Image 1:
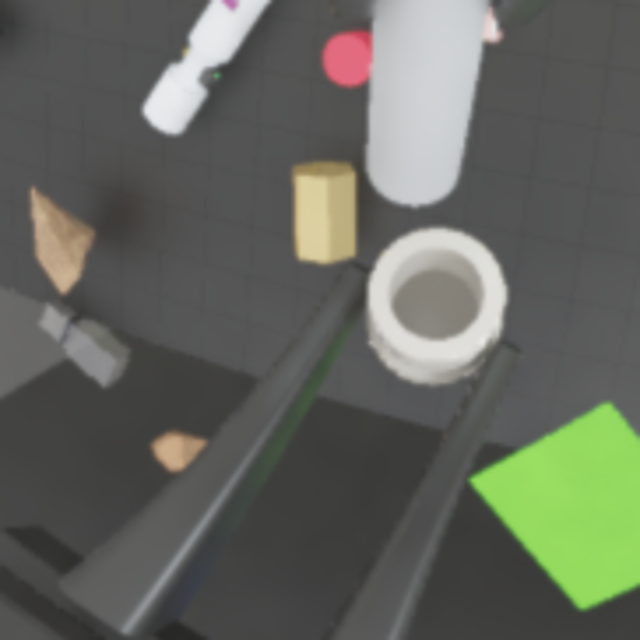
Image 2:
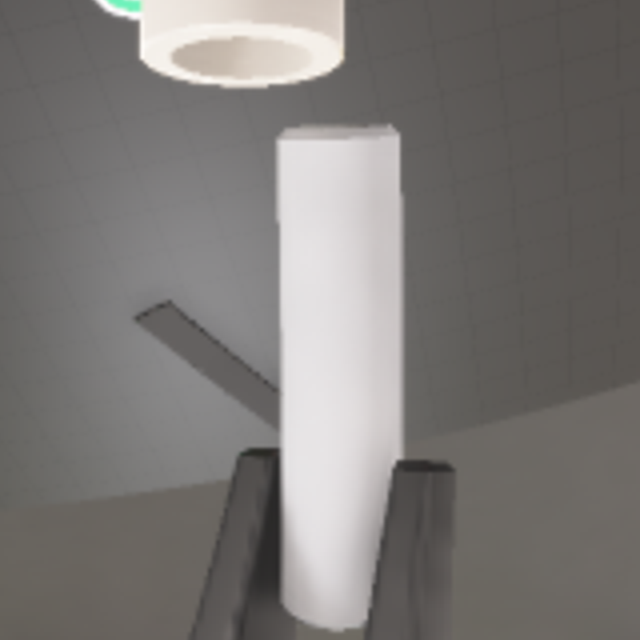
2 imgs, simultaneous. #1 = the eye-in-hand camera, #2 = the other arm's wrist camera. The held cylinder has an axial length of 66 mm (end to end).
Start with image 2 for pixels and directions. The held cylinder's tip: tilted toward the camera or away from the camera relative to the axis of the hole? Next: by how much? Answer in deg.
15° toward
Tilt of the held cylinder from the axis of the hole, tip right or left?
Left
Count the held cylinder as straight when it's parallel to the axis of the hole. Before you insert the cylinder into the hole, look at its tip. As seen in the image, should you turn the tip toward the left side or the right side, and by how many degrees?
The right side, 2 degrees
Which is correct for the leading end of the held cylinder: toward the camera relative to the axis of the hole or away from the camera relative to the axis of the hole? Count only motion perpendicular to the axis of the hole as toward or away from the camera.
Away
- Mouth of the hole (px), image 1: (436, 293)
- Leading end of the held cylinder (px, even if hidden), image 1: (412, 169)
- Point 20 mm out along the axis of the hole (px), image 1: (439, 270)
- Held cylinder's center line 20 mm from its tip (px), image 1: (420, 99)
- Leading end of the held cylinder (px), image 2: (337, 126)
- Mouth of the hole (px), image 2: (242, 59)
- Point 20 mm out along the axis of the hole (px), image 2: (239, 238)
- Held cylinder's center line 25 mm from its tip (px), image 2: (341, 321)
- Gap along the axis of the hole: 4 mm
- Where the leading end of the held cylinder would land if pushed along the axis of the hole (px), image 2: (337, 99)
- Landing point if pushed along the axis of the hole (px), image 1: (412, 175)
